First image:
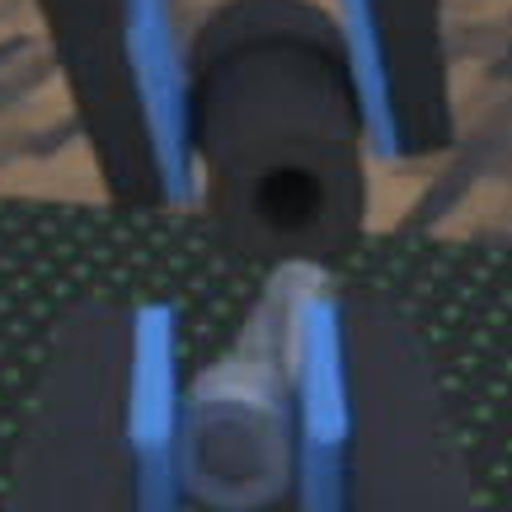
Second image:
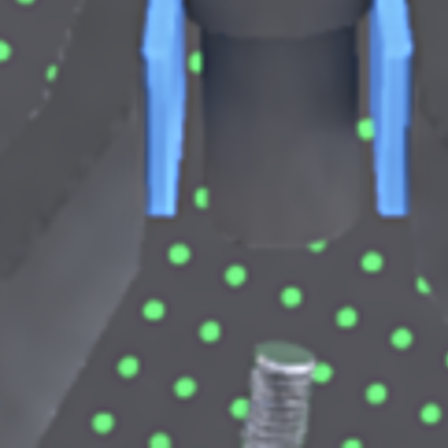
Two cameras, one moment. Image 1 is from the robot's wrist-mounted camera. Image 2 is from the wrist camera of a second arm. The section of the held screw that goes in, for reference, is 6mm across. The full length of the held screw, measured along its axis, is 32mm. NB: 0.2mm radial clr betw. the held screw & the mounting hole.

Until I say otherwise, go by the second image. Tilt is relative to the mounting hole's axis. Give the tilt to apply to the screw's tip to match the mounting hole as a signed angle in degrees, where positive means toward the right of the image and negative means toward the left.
-11°

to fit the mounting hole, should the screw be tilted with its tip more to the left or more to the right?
left

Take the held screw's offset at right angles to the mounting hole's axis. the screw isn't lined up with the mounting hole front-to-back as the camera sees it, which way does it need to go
forward, toward the camera

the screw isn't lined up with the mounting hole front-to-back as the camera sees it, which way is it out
back, away from the camera

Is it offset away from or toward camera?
Away

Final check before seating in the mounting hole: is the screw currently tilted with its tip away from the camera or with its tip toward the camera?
It is tilted with its tip 9° away from the camera.

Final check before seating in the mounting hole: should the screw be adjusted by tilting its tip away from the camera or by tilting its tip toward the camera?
It should be adjusted by tilting its tip 9° toward the camera.
